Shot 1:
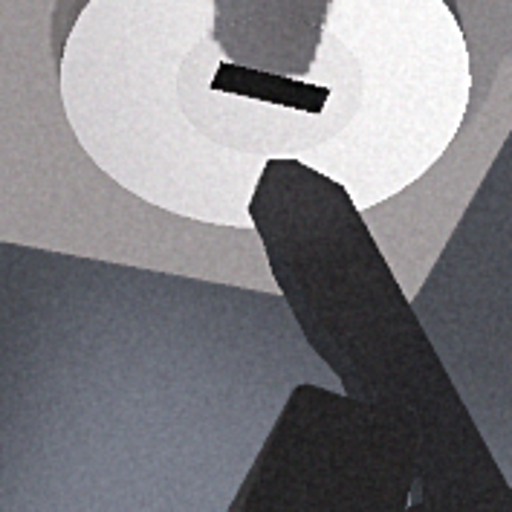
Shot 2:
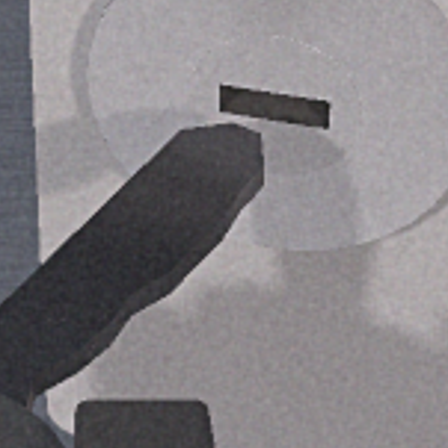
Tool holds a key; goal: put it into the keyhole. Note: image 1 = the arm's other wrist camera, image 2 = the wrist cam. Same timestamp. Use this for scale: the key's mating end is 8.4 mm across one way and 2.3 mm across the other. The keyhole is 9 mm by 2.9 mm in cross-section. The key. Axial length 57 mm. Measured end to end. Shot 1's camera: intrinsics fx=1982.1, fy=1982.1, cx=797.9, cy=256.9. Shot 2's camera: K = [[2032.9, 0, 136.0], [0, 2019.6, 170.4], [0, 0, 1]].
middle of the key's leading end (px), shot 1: (276, 169)
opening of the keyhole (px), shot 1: (271, 88)
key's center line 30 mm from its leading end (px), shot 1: (437, 472)
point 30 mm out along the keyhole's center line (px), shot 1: (290, 374)
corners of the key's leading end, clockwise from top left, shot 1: (266, 159), (296, 158), (286, 179), (257, 180)
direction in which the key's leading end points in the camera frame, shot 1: [-0.50, -0.73, 0.46]
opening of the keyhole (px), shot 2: (274, 106)
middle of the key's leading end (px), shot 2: (246, 139)
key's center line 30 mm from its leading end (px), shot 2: (14, 374)
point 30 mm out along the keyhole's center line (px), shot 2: (188, 367)
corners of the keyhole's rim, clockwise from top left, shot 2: (220, 83), (330, 101), (328, 129), (219, 112)
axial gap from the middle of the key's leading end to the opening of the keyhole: 7.0 mm
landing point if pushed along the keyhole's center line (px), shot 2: (265, 84)
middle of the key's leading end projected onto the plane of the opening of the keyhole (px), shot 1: (272, 109)
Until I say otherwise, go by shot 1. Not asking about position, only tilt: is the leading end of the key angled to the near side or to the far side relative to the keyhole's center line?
near side
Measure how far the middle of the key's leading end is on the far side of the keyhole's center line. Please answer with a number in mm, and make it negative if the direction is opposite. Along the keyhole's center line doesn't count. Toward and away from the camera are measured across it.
2.3
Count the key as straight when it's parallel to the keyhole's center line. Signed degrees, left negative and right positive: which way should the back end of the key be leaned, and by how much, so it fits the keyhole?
-19°
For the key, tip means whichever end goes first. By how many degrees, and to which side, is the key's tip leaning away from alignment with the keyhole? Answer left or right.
19 degrees, left
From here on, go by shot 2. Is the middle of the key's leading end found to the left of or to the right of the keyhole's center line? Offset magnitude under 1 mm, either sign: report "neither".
left
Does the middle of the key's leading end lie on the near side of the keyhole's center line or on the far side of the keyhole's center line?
near side
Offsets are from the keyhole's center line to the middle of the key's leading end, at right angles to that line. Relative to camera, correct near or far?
Far
